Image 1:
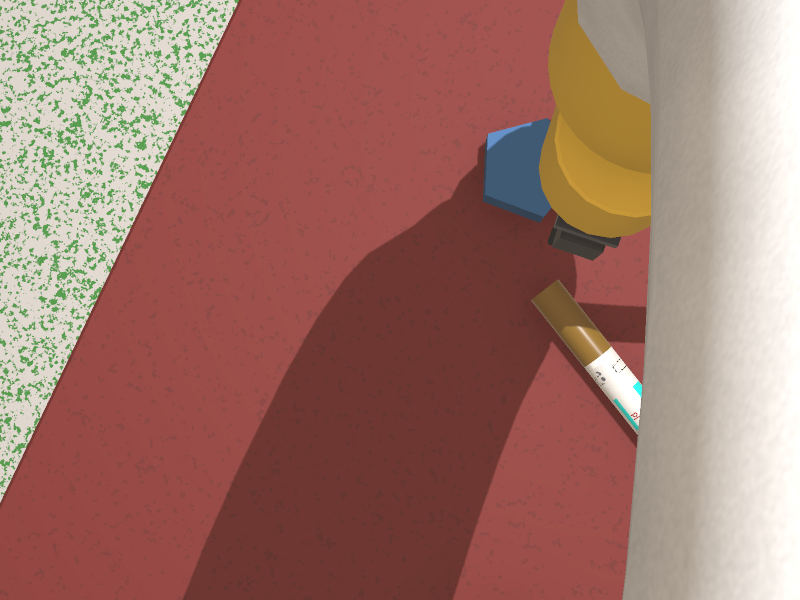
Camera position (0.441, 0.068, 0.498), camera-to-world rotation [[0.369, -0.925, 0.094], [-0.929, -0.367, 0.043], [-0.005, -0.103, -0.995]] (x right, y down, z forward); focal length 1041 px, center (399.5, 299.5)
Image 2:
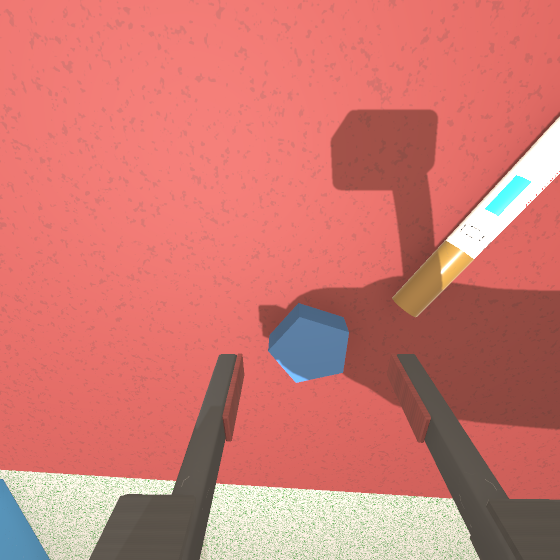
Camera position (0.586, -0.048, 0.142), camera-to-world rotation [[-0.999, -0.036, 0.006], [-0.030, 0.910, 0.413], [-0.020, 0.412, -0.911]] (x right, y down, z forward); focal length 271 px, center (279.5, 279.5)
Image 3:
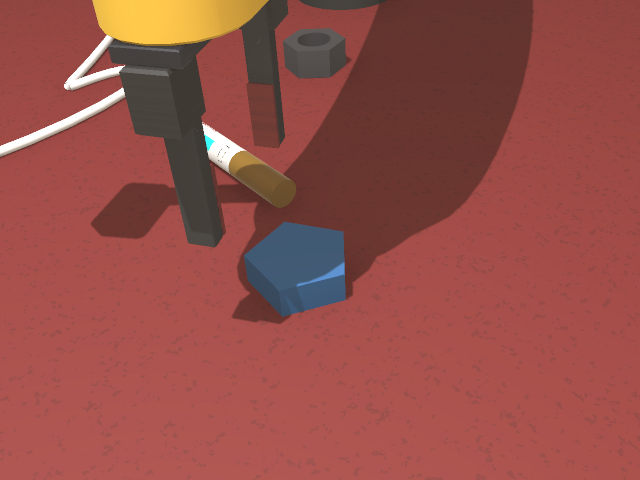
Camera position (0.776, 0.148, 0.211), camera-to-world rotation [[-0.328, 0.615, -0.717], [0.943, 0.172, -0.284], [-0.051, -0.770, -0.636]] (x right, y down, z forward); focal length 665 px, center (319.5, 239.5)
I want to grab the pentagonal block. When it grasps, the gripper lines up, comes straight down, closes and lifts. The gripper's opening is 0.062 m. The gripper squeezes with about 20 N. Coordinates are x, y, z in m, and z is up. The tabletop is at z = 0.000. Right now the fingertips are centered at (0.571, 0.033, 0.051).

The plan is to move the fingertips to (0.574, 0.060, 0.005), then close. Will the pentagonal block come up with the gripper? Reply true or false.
true

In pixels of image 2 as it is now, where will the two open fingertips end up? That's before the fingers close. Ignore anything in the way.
(249, 346) and (348, 346)

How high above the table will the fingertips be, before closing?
0.005 m

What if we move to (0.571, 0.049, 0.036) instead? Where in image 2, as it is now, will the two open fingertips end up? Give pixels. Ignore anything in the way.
(248, 368) and (371, 368)

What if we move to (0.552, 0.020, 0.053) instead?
(287, 343) and (443, 343)

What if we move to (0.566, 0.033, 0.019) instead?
(261, 323) and (377, 322)

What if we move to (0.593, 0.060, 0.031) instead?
(209, 376) and (323, 376)

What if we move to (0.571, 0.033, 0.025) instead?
(250, 329) and (370, 328)

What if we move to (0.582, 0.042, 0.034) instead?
(226, 355) and (350, 355)

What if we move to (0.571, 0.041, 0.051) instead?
(244, 378) and (384, 378)
